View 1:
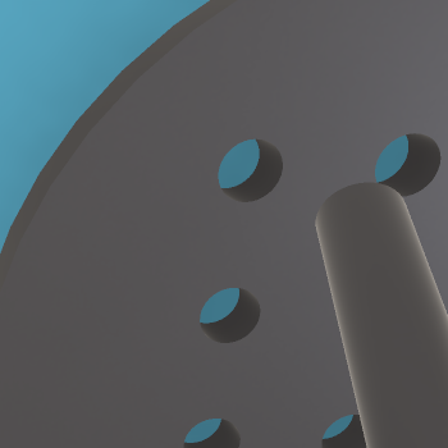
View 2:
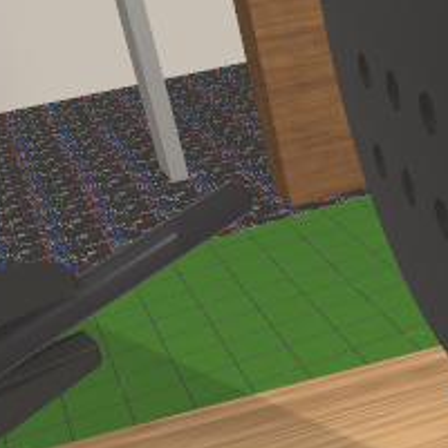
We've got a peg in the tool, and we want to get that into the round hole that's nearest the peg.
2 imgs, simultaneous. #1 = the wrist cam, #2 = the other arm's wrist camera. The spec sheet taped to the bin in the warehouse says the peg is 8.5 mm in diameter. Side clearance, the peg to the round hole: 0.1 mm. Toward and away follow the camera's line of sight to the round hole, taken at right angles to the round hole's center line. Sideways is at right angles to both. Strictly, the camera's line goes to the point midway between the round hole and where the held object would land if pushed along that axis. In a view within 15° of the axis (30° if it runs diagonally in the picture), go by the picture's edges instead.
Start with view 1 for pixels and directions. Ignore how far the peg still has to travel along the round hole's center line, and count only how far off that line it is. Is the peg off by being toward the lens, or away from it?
Toward the lens, 2.1 mm.
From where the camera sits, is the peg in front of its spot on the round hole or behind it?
in front
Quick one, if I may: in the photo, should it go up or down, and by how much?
Down, 1.7 mm
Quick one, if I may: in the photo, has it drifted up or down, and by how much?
Up, 1.7 mm
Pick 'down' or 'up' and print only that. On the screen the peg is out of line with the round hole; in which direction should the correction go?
down
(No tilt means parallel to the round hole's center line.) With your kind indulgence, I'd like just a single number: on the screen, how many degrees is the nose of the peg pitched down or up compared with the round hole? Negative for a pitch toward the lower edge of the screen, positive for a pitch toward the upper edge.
+21°
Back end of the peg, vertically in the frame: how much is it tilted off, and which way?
21°, down
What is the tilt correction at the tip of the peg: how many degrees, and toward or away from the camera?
6° toward the camera
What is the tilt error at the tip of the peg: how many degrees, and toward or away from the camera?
6° away from the camera
